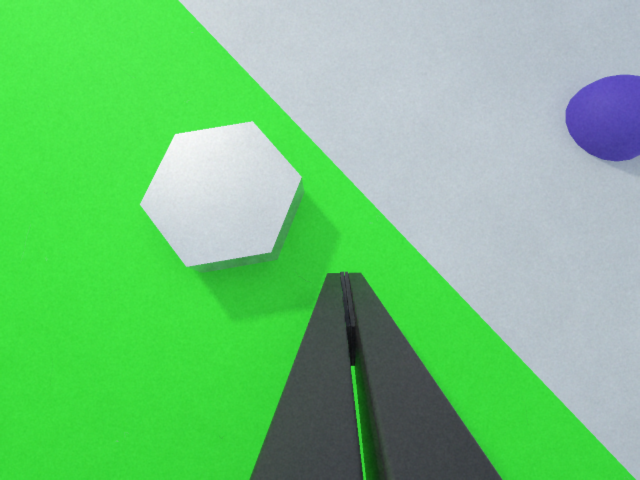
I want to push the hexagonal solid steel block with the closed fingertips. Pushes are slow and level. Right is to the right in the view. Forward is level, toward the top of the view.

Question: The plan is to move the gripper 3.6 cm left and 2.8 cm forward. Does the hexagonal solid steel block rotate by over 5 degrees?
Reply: No.

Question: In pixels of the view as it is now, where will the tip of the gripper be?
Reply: (263, 226)

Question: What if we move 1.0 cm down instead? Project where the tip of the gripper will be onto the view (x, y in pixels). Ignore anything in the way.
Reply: (343, 289)
